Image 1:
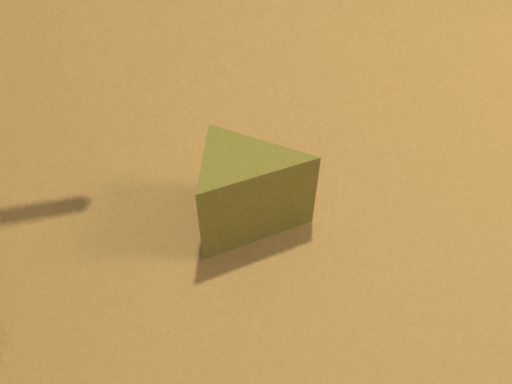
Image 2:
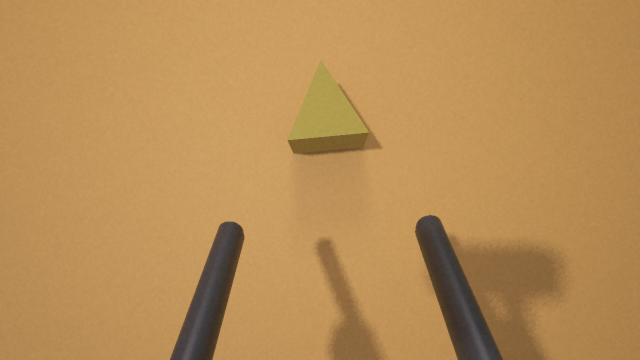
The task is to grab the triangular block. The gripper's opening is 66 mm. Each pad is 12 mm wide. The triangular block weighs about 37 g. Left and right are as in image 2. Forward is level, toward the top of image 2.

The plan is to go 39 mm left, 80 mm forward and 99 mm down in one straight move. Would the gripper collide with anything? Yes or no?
Yes
